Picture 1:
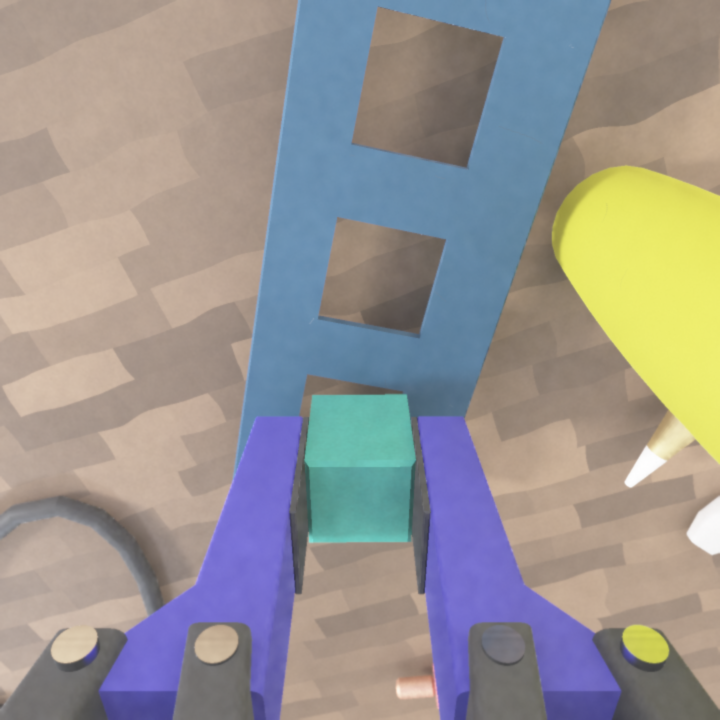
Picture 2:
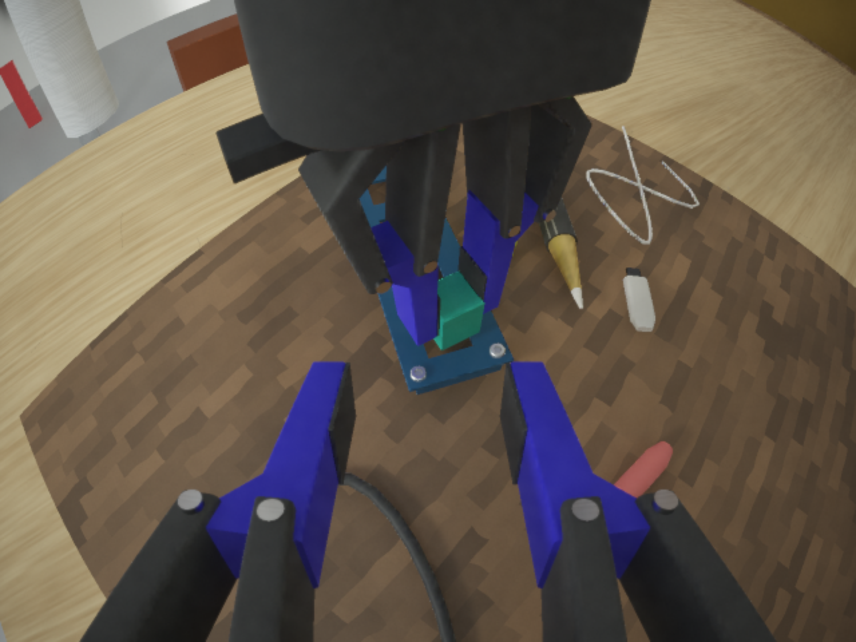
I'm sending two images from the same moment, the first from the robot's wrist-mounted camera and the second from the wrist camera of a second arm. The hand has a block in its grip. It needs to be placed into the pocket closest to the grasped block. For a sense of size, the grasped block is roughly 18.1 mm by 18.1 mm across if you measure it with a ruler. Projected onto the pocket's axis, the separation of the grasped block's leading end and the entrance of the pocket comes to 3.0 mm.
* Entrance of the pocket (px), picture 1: [346, 423]
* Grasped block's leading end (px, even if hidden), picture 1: [359, 431]
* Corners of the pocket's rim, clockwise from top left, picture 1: [307, 374], [404, 391], [382, 468], [291, 453]
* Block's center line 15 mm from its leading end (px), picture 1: [360, 480]
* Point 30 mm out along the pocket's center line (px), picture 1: [343, 530]
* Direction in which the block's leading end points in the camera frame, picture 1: [-0.01, -0.48, 0.88]
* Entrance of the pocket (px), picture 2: [443, 332]
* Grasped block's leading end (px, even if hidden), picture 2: [449, 325]
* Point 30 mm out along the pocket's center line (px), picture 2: [446, 289]
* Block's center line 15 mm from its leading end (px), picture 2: [450, 305]
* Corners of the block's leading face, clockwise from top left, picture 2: [422, 319], [455, 303], [476, 332], [442, 349]
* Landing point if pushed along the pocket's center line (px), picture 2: [449, 329]
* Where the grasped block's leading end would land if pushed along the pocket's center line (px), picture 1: [359, 422]
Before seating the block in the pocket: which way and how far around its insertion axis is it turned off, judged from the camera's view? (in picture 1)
counterclockwise 12°
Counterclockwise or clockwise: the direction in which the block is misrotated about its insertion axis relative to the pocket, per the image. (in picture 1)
counterclockwise
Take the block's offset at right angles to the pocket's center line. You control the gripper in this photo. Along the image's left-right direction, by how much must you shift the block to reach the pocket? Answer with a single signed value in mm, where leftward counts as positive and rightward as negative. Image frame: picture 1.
+3 mm
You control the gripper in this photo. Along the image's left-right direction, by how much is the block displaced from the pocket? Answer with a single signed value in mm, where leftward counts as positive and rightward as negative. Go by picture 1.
-3 mm
